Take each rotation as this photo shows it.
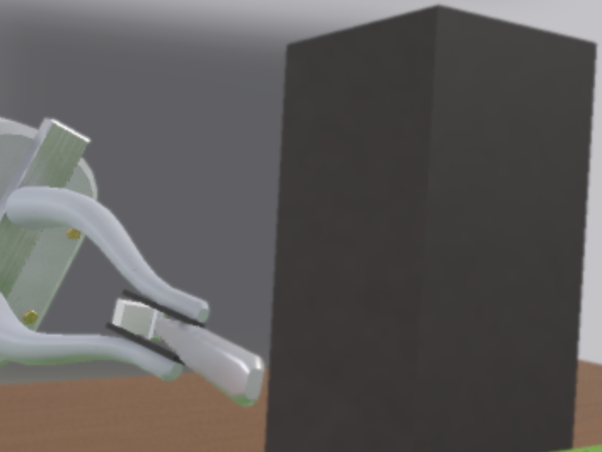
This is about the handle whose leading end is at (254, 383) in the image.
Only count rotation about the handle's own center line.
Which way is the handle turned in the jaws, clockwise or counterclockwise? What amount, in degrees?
Counterclockwise, 14 degrees
